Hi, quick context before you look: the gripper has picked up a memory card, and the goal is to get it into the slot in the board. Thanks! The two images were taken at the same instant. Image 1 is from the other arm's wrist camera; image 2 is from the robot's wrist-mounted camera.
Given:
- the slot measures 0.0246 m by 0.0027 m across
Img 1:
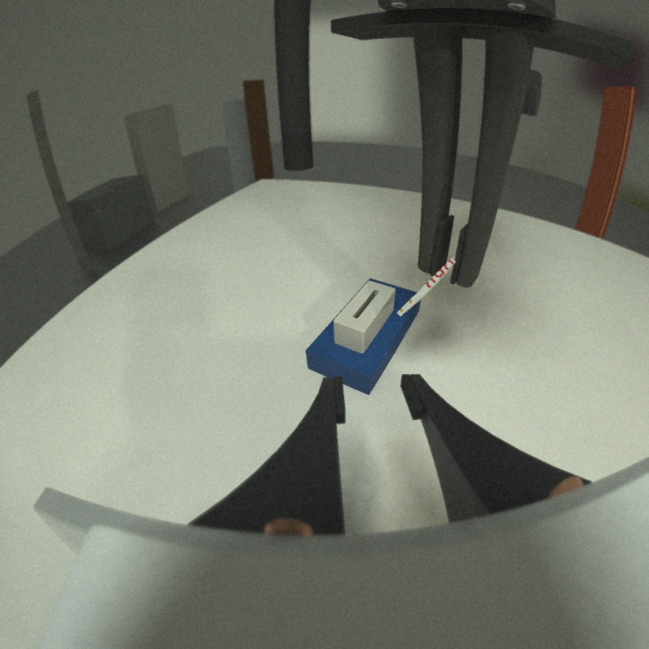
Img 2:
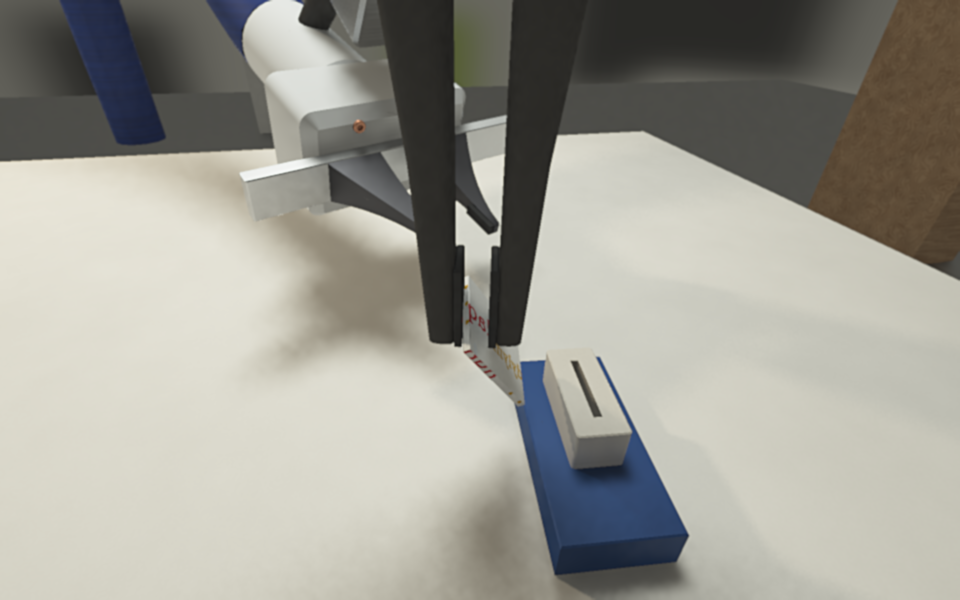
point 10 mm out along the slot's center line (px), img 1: (367,286)
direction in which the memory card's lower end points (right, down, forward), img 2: [0.47, 0.56, 0.68]
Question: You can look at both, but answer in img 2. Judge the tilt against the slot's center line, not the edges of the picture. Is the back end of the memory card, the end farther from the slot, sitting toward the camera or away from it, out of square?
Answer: Toward the camera
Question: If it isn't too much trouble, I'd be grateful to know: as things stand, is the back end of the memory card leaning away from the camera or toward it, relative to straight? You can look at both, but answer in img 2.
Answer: Toward
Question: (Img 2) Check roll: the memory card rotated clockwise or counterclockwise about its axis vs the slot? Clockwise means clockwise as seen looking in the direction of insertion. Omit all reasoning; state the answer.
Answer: clockwise
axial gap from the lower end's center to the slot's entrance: 7.3 mm
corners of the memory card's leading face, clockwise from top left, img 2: (511,337), (517,335), (525,405), (518,406)
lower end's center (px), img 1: (408,306)
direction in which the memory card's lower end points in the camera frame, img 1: [-0.50, 0.59, 0.64]
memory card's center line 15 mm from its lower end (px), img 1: (431,284)
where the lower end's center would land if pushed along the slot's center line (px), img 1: (406,319)
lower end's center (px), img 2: (517,369)
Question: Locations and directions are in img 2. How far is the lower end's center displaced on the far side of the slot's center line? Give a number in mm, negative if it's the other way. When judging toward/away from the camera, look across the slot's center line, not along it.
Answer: -5.4
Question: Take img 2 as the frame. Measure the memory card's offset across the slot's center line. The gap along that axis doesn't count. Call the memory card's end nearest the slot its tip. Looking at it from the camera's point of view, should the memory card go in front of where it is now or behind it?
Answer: behind
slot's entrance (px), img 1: (366,303)
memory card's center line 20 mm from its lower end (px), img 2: (487,335)
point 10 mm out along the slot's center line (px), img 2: (590,362)
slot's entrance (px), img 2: (585,386)
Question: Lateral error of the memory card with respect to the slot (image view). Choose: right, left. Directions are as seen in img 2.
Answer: Left
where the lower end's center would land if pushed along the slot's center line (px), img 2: (516,387)
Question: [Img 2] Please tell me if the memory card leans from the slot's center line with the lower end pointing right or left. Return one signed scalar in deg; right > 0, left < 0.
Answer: +24.2
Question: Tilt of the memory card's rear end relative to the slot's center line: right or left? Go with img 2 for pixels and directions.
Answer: left
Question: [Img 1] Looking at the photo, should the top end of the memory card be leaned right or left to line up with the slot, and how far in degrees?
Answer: Left, 33.0°
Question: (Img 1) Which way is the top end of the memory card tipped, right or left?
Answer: It's tipped right.
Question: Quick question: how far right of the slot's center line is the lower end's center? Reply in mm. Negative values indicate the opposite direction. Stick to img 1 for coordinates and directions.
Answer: +19.5
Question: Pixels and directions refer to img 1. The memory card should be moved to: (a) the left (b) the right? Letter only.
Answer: a
